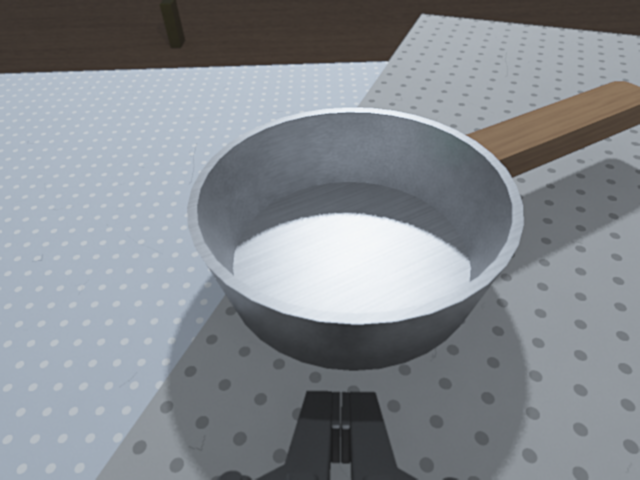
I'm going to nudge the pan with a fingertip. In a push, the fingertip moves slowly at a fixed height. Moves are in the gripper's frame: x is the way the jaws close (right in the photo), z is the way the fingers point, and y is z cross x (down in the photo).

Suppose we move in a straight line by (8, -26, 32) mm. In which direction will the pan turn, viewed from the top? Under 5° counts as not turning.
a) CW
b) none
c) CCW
b

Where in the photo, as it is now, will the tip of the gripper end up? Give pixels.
(362, 302)
